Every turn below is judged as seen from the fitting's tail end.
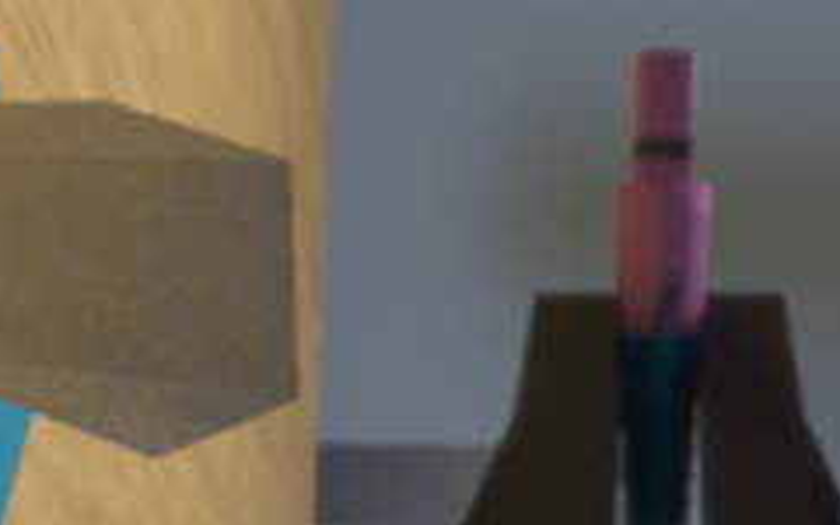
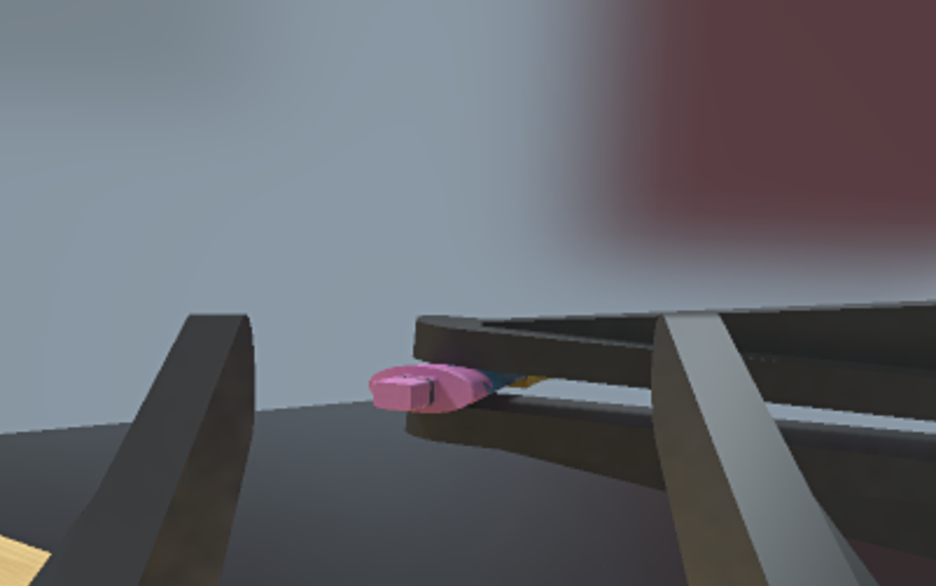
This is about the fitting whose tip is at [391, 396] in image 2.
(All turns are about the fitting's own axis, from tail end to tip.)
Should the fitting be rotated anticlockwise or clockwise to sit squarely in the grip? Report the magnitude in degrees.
Anticlockwise, 4.4 degrees
